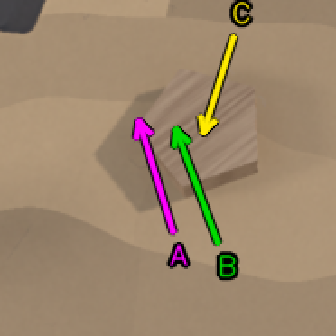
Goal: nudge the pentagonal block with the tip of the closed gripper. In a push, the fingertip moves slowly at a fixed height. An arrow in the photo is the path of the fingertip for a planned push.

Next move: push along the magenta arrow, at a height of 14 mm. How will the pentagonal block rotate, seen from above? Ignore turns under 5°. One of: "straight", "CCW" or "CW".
CW
